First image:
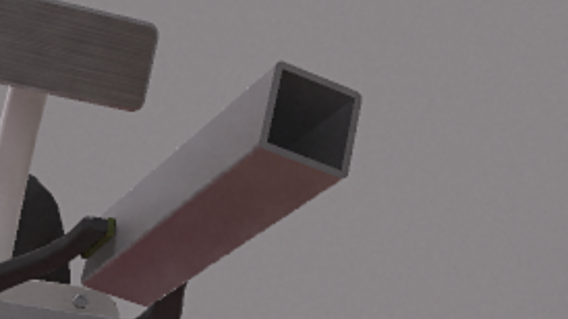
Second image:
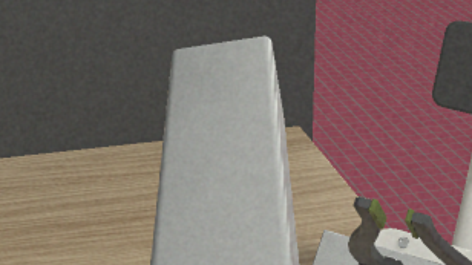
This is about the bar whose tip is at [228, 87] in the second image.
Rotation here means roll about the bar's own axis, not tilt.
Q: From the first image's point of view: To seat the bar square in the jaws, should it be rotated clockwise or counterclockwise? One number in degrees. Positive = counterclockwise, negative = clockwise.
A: 9
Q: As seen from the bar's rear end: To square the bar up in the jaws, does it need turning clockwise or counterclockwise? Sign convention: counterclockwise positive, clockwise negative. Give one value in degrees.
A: -9
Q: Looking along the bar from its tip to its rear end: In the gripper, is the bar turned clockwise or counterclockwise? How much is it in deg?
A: 9° clockwise
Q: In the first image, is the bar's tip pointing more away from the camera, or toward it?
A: toward
